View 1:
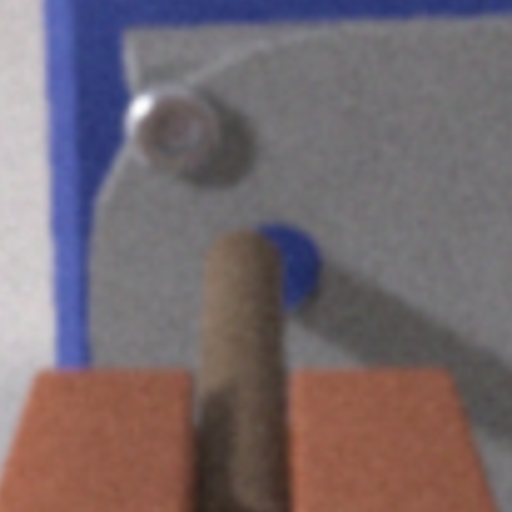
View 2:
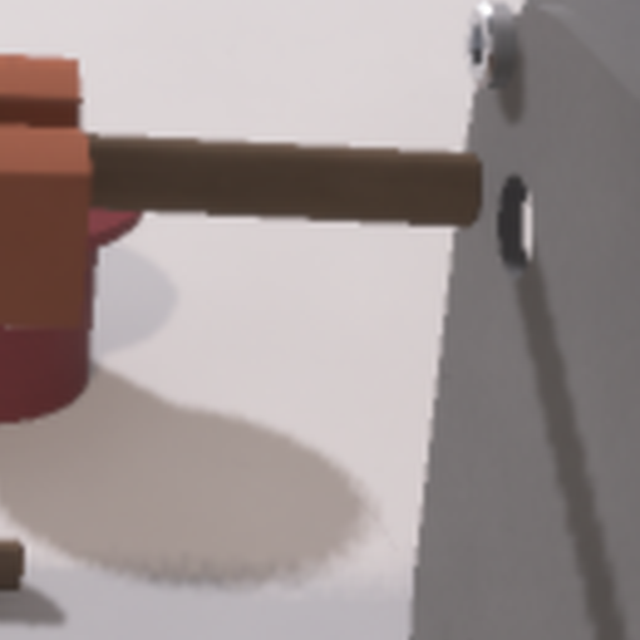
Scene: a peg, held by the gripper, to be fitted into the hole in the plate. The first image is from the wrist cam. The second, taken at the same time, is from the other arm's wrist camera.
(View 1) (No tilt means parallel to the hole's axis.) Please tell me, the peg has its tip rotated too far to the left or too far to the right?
Too far to the right.
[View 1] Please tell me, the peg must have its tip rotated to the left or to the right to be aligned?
To the left.
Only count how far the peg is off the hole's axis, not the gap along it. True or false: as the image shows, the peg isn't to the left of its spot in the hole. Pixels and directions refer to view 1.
False
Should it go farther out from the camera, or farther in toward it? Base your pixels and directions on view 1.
Farther out from the camera, 2.4 mm.
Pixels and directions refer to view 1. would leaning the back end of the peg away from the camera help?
yes
